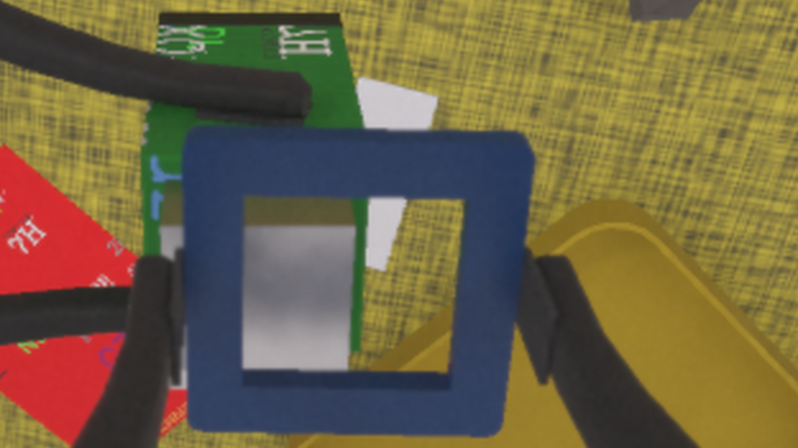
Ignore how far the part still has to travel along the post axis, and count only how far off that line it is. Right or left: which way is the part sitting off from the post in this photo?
right

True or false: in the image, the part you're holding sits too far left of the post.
False

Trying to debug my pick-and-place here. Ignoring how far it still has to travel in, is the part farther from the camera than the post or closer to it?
Closer

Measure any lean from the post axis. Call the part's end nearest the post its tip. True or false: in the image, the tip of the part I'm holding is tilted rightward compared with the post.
True
